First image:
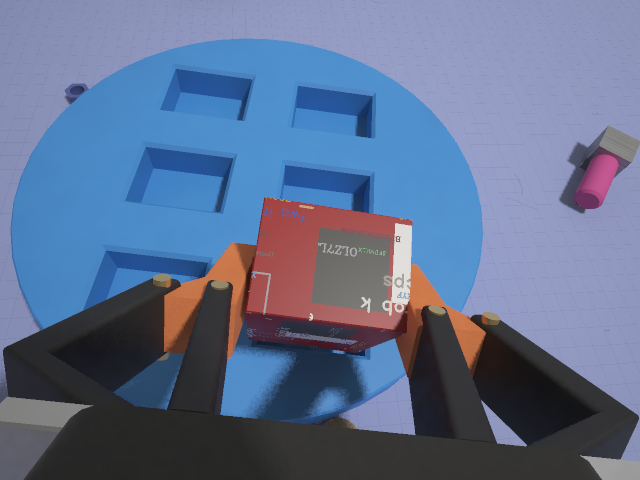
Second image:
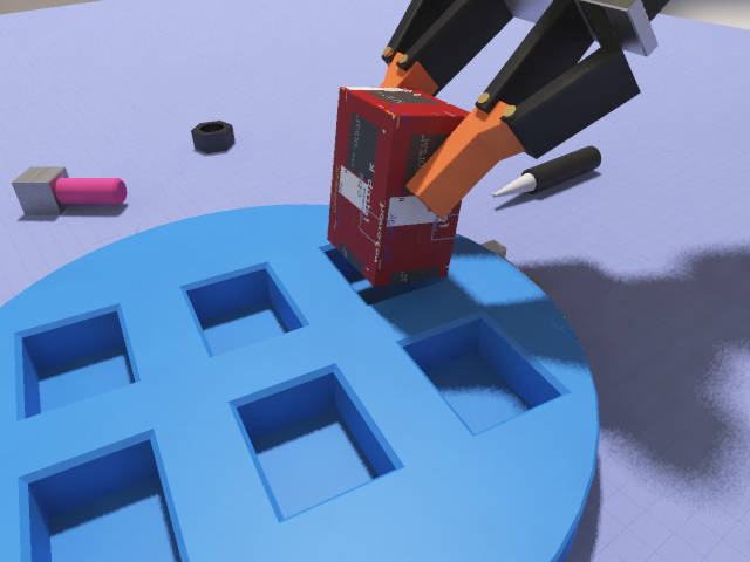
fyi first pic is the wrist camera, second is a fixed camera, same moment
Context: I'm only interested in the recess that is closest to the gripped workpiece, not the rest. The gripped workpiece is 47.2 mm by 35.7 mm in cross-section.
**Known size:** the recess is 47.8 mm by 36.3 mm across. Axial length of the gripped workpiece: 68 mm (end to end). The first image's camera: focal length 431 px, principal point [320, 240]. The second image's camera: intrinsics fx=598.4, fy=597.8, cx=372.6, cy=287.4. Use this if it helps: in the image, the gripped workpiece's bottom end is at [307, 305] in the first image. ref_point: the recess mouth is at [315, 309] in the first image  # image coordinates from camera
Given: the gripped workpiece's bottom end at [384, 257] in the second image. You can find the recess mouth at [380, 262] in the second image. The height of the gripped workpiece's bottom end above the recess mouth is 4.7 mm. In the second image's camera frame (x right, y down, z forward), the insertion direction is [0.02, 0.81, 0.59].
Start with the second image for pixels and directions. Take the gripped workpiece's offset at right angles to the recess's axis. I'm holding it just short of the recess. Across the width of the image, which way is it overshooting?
To the right.
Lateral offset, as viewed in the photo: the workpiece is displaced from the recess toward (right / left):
Right
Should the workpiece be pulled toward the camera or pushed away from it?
pushed
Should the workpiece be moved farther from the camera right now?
Yes
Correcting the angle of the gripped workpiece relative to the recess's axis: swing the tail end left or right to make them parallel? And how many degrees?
7.7 degrees left
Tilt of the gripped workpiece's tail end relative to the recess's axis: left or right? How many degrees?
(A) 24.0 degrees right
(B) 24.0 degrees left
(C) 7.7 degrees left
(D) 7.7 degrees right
D
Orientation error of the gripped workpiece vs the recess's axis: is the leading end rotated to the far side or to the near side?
Near side
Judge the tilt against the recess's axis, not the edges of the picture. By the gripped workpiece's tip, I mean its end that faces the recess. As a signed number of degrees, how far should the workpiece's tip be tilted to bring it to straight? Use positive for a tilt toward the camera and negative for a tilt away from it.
-7.8°
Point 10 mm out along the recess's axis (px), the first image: [317, 301]
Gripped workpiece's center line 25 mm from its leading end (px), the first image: [315, 293]
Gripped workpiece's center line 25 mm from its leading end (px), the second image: [391, 204]
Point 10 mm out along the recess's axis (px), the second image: [380, 243]
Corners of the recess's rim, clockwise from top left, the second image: [323, 248], [391, 228], [443, 277], [368, 302]
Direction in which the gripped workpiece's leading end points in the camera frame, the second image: [-0.11, 0.87, 0.47]
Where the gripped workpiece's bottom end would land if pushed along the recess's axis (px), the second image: [385, 266]
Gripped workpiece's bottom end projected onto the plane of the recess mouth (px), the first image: [307, 309]
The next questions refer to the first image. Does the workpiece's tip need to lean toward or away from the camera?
It needs to lean toward the camera.
